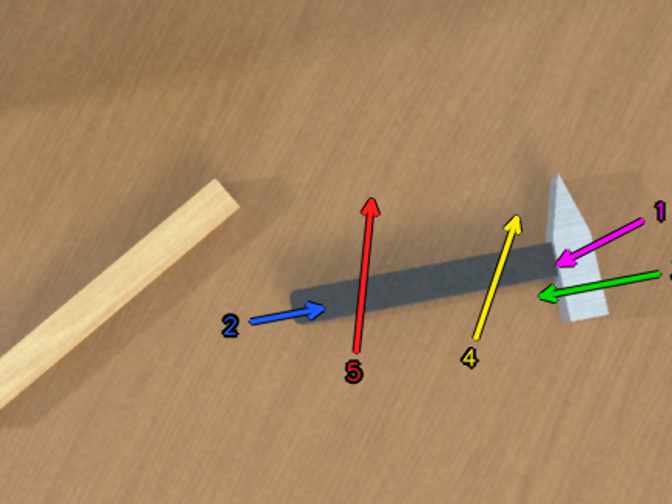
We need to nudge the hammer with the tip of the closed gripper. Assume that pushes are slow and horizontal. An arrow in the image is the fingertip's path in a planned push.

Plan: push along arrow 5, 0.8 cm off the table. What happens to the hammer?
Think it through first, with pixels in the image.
The push goes from (356, 351) to (371, 201).
In the image, it goes mostly up.
The center of mass is at (556, 263).
The push's line passes left of the center of mass.
Pushing up, left of the center of mass, turns it clockwise.
Answer: It slides, and turns clockwise by about 35° (seen from above).
